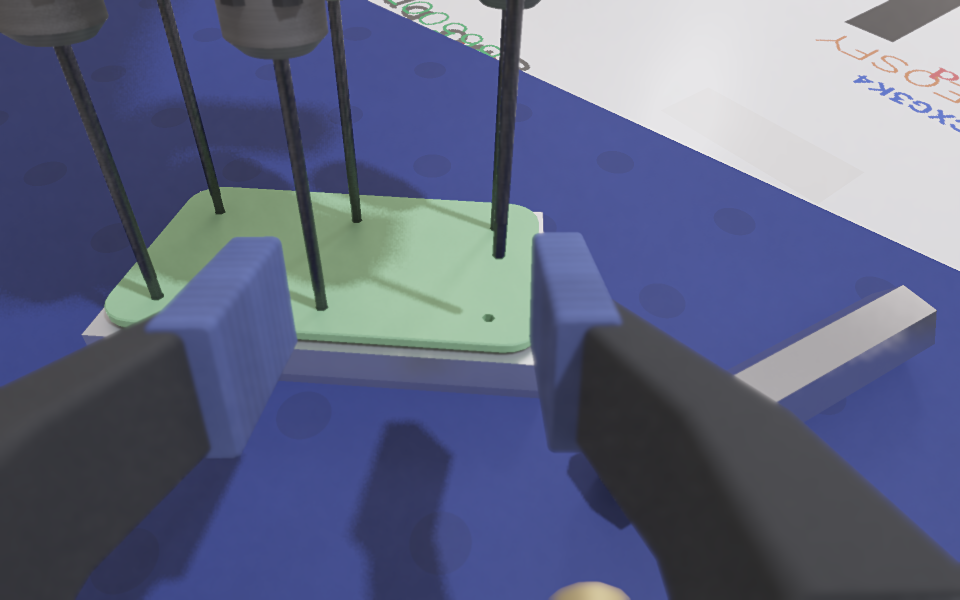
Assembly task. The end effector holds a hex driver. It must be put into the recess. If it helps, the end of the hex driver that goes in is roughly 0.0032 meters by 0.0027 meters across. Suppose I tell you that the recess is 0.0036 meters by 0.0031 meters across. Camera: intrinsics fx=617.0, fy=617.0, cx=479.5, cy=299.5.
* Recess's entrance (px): (488, 317)
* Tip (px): (498, 256)
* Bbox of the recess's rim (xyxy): [482, 313, 495, 322]
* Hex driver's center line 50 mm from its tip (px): (513, 36)
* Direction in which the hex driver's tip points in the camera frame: [-0.03, 0.77, 0.63]
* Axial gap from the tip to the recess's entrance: 21.6 mm
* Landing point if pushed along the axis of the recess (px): (494, 324)
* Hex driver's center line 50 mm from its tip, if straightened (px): (513, 36)
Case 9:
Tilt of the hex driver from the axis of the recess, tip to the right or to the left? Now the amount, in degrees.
0 degrees
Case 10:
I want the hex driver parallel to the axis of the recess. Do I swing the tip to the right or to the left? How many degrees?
0 degrees
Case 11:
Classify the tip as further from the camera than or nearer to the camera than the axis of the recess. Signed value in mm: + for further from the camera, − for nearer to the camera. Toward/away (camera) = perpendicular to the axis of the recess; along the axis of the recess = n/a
-2.6
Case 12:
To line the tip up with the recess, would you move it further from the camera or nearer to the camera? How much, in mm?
Further, 2.6 mm
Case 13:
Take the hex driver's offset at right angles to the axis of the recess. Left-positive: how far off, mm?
-1.6 mm
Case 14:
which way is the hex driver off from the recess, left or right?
right
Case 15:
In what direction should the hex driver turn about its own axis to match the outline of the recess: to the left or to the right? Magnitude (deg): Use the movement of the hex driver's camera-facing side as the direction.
Hard to tell from this view: somewhere between 15 degrees left and 16 degrees right. I'd look again from closer, or from another side.
